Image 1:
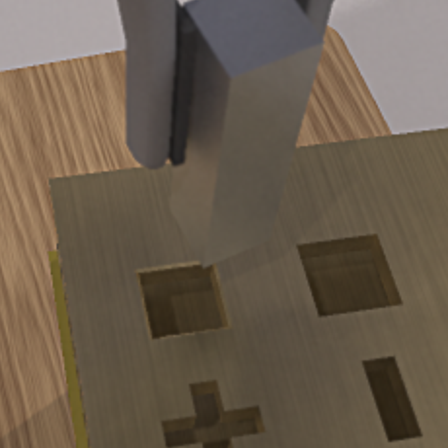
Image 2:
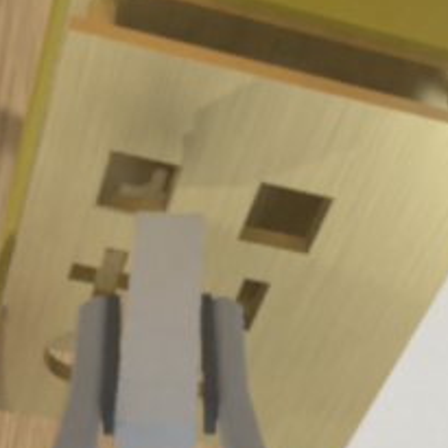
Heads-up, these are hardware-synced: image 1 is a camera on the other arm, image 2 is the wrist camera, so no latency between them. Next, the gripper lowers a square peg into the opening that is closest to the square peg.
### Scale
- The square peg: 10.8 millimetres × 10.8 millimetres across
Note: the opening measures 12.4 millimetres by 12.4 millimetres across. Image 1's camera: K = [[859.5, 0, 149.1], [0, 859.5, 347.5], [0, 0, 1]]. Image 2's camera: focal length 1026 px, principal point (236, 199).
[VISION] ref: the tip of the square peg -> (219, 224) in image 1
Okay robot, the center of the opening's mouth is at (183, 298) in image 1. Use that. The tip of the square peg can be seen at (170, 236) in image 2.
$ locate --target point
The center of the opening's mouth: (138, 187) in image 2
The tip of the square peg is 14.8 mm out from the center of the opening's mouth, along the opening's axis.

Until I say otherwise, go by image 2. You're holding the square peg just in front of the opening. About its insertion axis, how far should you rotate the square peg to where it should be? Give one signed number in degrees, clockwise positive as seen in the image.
+15°
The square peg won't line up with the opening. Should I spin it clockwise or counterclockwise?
Spin it 15° clockwise.
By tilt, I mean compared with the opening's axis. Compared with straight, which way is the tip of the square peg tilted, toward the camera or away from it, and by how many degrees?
Toward the camera, 5°
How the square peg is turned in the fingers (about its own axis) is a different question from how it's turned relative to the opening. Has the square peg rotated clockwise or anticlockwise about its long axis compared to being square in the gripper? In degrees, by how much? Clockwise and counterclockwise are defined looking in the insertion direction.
0 degrees
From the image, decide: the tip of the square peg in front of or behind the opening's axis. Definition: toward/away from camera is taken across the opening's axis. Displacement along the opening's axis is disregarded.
In front
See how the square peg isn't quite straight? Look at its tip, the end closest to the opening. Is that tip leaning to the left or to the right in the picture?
Right
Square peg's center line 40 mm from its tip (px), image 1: (252, 24)
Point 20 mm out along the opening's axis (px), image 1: (191, 223)
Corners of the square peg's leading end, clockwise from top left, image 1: (170, 209), (234, 183), (269, 240), (203, 268)
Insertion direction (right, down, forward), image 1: [-0.02, 0.47, 0.88]
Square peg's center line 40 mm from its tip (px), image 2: (155, 444)
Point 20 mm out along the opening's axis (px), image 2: (135, 263)
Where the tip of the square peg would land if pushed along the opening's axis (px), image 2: (170, 181)
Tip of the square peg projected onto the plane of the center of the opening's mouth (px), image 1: (210, 279)
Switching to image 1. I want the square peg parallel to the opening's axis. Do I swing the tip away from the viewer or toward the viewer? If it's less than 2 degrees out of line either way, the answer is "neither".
Toward
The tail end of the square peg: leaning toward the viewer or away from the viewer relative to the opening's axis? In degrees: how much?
Toward, 5 degrees
